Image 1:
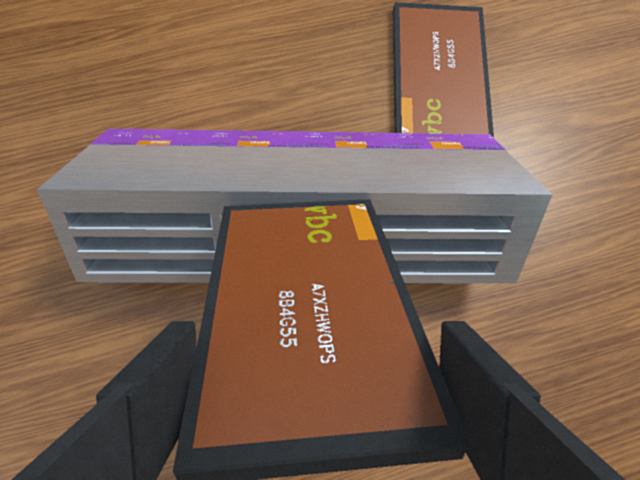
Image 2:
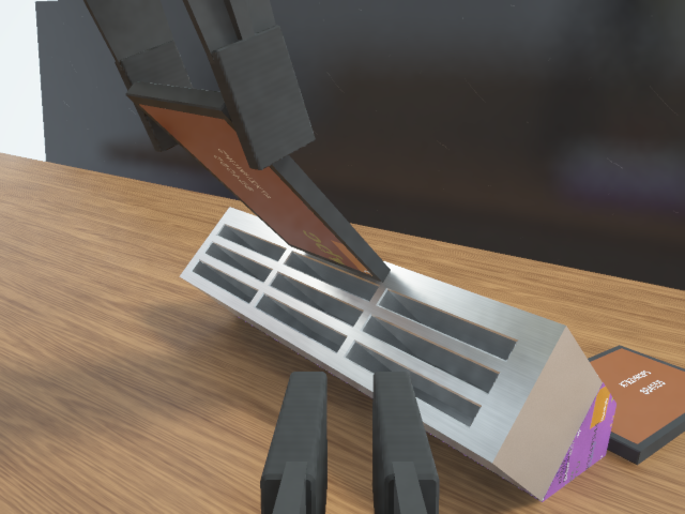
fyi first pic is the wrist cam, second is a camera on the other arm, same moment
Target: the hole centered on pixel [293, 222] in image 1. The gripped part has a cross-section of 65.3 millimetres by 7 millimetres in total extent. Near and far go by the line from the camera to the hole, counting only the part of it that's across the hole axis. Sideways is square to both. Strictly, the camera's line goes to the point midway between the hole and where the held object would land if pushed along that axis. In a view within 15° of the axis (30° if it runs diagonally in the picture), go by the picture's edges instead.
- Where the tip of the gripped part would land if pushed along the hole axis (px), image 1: (298, 205)
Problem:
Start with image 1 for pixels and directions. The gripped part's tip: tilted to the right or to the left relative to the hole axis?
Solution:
Left
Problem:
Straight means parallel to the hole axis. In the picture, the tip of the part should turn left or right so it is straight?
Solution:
right
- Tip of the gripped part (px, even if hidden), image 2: (337, 257)
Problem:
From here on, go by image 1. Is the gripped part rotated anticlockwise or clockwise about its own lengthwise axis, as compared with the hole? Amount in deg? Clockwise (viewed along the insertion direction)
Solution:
1° anticlockwise
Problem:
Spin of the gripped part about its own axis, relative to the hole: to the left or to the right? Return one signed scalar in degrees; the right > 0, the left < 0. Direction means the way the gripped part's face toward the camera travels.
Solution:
-1
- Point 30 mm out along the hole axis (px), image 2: (290, 240)
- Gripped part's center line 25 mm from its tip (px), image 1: (301, 240)
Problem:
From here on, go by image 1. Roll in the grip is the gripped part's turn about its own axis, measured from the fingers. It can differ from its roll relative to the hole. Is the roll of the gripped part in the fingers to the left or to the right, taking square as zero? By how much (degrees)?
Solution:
0°
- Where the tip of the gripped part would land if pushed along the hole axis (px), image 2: (340, 260)
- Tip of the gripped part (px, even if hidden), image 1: (298, 208)
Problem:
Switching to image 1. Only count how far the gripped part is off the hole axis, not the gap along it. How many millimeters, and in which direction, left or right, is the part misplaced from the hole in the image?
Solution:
2 mm, right
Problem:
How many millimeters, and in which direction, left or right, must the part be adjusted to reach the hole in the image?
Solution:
2 mm, left
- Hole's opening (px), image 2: (327, 273)
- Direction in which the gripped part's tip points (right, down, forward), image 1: [-0.09, -0.58, 0.81]
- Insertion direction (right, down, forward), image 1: [-0.02, -0.58, 0.82]
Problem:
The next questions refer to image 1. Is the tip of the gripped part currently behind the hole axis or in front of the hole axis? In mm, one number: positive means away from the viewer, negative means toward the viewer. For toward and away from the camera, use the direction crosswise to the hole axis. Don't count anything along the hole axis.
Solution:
-9
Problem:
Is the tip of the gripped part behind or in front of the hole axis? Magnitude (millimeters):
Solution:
9 mm in front
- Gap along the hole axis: 2 mm
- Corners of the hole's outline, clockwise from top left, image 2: (292, 251), (378, 285), (368, 300), (283, 263)
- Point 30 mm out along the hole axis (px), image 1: (291, 261)
